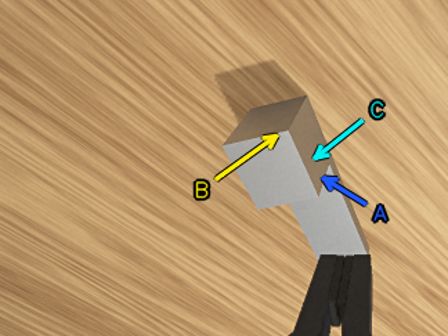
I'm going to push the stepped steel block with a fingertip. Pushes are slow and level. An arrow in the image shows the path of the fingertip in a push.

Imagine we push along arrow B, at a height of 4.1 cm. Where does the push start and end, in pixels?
From [216, 178] to [276, 136]

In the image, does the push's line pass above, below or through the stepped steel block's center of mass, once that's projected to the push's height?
Above it

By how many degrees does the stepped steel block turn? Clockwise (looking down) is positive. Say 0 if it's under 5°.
32
